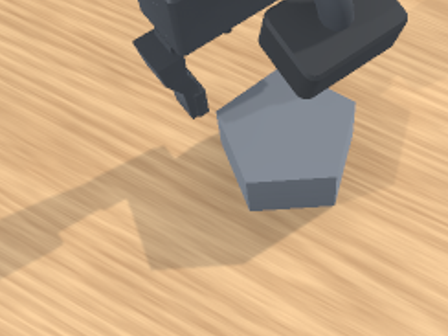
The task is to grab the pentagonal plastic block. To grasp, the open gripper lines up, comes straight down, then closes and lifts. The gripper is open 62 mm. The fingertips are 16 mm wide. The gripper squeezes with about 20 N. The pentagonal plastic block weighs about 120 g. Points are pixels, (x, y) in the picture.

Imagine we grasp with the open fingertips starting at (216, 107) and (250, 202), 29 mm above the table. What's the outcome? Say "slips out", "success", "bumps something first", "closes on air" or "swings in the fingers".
success
